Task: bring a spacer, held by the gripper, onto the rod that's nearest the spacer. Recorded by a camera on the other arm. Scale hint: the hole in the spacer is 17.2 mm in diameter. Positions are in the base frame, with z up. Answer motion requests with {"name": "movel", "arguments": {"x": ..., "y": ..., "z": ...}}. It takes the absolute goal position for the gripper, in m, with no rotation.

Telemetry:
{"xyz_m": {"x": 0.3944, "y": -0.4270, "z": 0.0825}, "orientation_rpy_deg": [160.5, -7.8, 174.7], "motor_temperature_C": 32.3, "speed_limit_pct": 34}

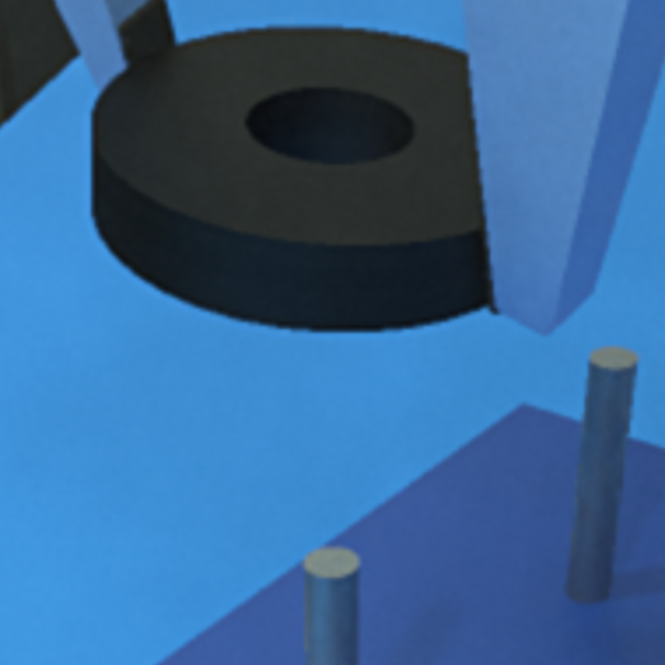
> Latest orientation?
[160.5, -7.8, 174.7]

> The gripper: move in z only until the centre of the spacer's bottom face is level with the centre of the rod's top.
{"name": "movel", "arguments": {"x": 0.3944, "y": -0.4270, "z": 0.0393}}
